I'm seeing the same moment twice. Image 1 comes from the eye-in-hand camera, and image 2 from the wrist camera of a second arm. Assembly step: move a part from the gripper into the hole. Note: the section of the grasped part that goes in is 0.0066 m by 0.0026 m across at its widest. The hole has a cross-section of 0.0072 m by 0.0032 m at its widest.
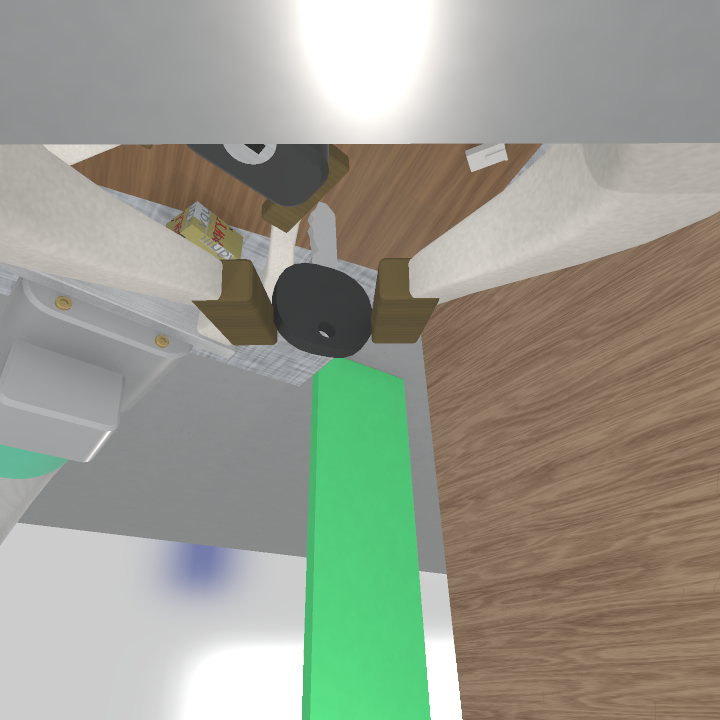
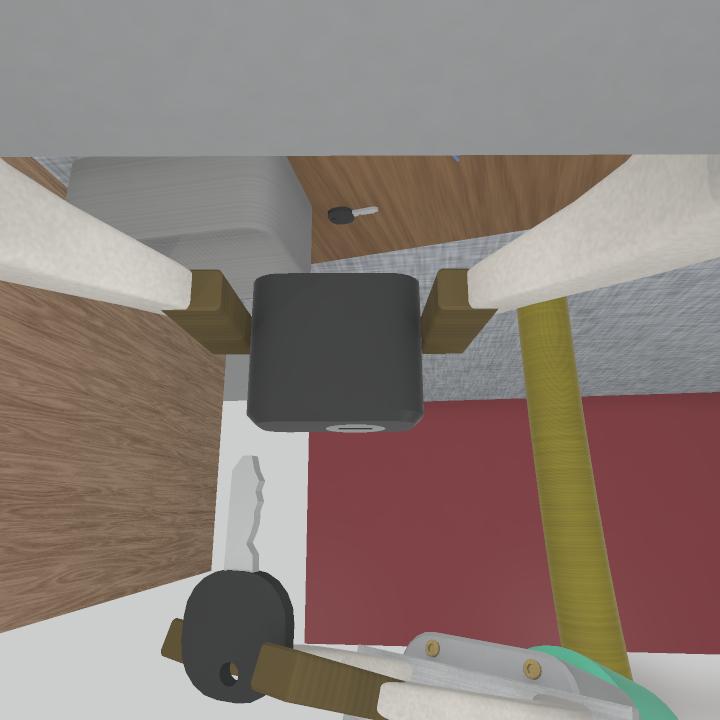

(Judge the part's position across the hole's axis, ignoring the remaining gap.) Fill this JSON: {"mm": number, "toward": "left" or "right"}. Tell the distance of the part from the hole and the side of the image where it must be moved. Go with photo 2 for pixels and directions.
{"mm": 22, "toward": "right"}

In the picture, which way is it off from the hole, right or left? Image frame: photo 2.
left

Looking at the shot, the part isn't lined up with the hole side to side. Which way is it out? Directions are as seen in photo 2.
Left
